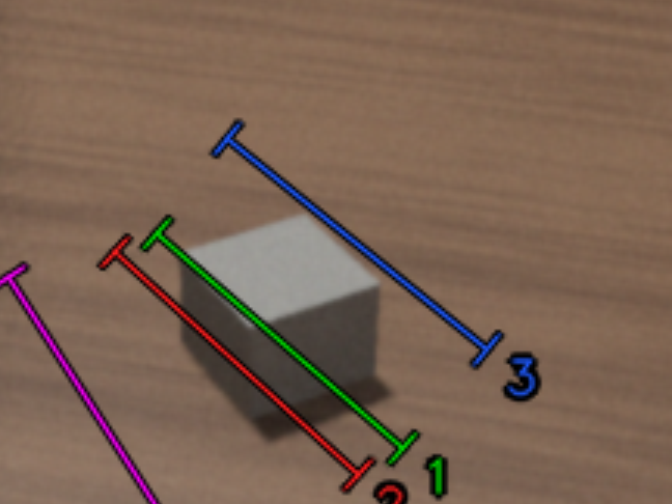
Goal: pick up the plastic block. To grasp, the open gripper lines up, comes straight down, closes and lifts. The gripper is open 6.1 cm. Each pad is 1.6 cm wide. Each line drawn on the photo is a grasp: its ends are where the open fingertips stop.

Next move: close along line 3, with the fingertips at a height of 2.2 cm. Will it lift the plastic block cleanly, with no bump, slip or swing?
No.
